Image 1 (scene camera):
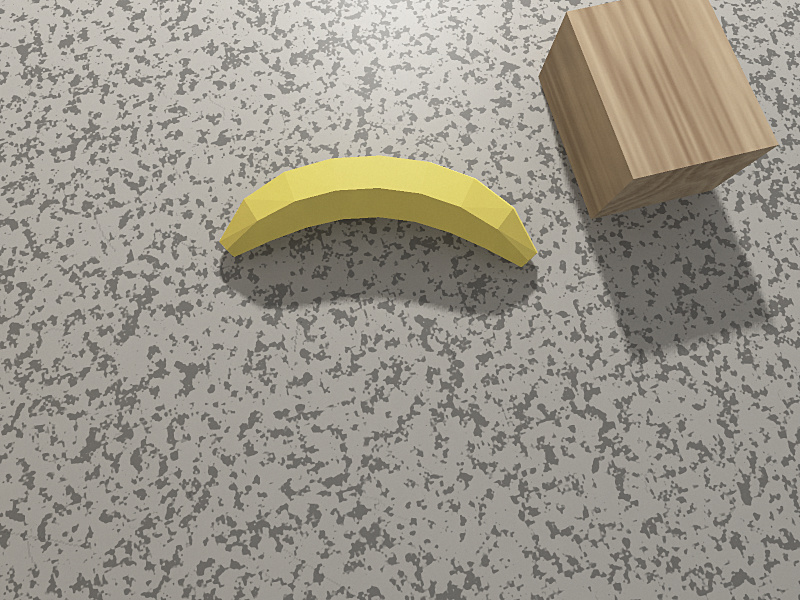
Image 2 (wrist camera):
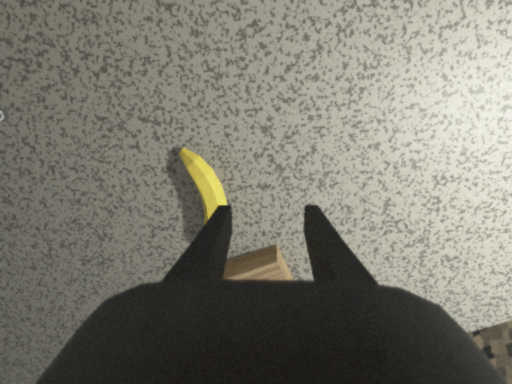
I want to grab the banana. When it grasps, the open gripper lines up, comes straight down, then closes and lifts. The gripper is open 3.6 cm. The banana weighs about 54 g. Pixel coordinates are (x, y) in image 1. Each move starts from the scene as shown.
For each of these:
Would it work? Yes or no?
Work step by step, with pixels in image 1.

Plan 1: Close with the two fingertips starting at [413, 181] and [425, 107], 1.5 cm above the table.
Way in: a finger hits the banana at [398, 177].
Answer: No

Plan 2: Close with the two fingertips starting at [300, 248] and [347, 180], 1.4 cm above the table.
Way in: a finger hits the banana at [357, 174].
Answer: No
